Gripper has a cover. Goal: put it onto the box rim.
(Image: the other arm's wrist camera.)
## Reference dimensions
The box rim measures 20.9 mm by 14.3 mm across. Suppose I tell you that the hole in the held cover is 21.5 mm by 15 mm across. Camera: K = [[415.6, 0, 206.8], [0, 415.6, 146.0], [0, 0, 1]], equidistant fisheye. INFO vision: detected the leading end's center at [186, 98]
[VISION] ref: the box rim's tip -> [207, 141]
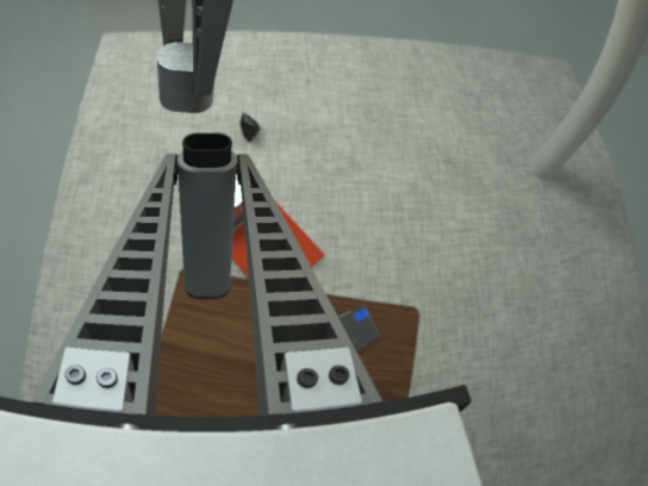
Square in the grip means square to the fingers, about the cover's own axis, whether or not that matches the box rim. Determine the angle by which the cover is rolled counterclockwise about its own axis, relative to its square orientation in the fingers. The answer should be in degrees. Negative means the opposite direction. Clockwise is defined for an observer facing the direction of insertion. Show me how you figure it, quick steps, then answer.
Across its leading end, its midline runs from [159, 96] to [213, 100]
Square in the fingers, that would run from [161, 106] to [210, 90]
So it's rolled about 31° clockwise
Answer: -31
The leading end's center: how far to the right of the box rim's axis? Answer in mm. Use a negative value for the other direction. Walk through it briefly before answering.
Leading end at [186, 98], box rim at [207, 141]
Gap along the axis ≈ 4.8 mm
Pushed straight on, it lands at [186, 107]
Its miss has a component of 20.0 px left
Scale that way ≈ 2.21 px/mm
Offset = 20.0 / 2.21 = 9.0 mm
Answer: -9.0
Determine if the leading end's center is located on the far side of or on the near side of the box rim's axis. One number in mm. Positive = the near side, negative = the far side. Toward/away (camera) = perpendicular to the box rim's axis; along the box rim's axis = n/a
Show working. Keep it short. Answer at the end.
Leading end at [186, 98], box rim at [207, 141]
Gap along the axis ≈ 4.8 mm
Pushed straight on, it lands at [186, 107]
Its miss has a component of 34.7 px to the far side
Scale that way ≈ 1.09 px/mm
Offset = 34.7 / 1.09 = 31.8 mm
Answer: -31.8
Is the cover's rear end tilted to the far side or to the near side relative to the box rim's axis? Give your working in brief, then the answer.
If it were straight, the cover would be seen about 64° from end-on
It's seen about 45° from end-on
Its rear end leans 64 - 45 = 19° to the near side, so its leading end points to the far side
Answer: Near side
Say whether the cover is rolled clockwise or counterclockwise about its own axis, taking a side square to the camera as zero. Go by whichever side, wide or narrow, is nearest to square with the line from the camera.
Clockwise
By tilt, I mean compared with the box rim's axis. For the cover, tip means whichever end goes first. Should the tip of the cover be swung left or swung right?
It should be swung right.
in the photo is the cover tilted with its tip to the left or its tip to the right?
left
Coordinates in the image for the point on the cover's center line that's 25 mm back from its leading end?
[186, 58]
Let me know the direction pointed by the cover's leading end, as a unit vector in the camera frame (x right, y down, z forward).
[-0.04, 0.62, 0.79]
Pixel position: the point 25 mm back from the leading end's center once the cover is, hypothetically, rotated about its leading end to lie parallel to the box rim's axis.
[185, 49]
